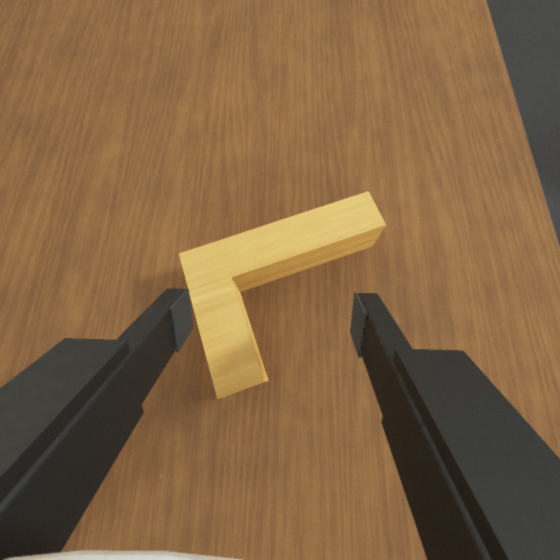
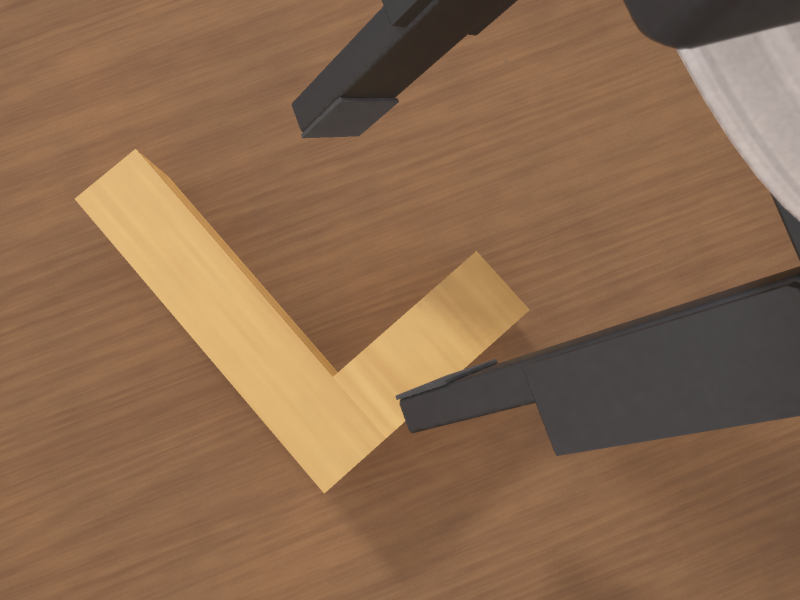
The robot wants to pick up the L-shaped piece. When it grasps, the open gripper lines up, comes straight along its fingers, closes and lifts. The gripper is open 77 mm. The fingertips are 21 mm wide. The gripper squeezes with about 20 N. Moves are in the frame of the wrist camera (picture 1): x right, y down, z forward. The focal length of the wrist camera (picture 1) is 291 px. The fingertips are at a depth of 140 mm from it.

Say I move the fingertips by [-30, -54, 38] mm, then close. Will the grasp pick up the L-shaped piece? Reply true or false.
false

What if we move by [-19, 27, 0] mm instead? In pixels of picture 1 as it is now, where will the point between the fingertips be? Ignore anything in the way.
[231, 365]
